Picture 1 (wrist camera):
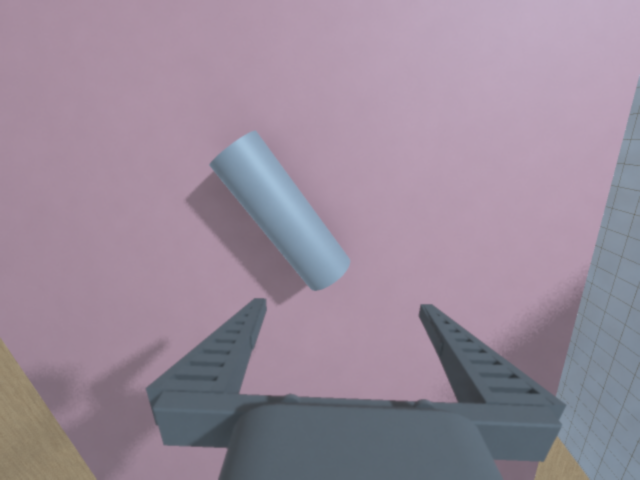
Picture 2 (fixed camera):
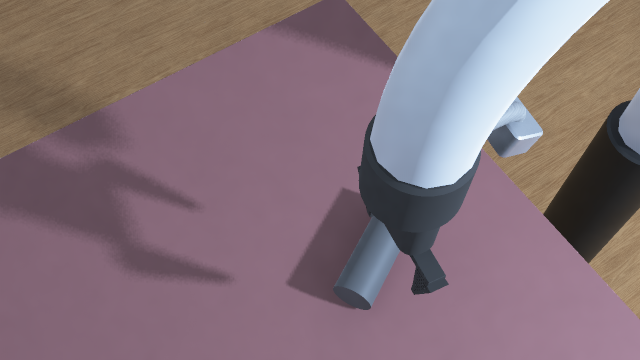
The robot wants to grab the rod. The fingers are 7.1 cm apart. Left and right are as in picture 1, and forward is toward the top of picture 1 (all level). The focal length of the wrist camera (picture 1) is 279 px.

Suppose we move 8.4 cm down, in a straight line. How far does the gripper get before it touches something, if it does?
About 7.0 cm

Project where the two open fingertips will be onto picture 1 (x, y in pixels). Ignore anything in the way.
[289, 238] and [384, 241]

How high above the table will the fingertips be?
2.5 cm

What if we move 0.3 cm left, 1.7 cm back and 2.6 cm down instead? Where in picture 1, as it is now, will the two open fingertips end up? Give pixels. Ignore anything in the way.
[271, 302] and [395, 307]

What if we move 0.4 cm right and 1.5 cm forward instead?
[272, 275] and [432, 280]

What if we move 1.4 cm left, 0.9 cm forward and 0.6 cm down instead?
[237, 280] and [387, 285]

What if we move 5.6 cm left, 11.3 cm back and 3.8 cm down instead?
[213, 400] and [307, 404]
